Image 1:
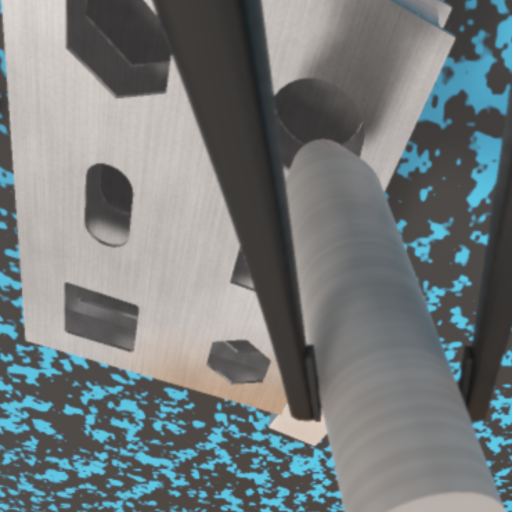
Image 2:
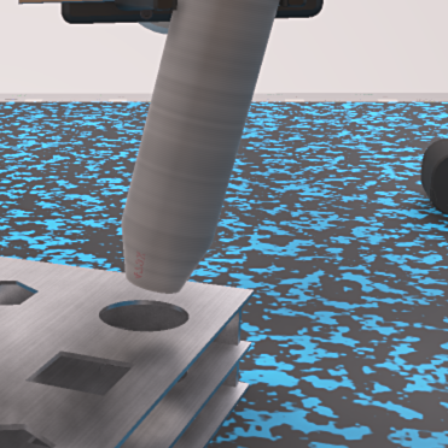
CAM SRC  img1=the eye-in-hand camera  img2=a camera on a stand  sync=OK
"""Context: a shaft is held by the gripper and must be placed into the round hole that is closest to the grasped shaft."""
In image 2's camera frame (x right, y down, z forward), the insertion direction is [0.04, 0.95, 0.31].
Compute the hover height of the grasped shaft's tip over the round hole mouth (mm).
13
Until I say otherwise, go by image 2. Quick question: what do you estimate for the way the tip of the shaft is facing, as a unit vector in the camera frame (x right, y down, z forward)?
[-0.19, 0.93, 0.32]
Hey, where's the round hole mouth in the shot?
[143, 315]
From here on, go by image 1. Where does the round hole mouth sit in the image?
[315, 134]
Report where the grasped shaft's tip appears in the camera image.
[322, 171]
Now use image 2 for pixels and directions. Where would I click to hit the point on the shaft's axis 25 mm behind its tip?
[172, 209]
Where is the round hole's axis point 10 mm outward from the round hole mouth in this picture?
[144, 286]
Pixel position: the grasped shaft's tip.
[153, 282]
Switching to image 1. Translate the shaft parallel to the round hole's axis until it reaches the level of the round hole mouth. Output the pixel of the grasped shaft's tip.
[324, 148]
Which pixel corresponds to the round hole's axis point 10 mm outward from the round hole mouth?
[312, 151]
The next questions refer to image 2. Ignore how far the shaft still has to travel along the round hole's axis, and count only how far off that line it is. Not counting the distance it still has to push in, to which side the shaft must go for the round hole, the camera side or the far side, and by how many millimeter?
To the far side, 4 mm.
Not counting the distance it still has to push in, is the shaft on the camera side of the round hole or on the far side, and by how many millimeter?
On the camera side, 4 mm.
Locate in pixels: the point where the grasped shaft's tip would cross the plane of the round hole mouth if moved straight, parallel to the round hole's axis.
[152, 319]
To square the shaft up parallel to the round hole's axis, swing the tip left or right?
Right
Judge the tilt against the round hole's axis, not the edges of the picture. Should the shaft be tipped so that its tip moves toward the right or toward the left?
Its tip should move toward the right.
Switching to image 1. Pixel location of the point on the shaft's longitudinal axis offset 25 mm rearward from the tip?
[336, 221]
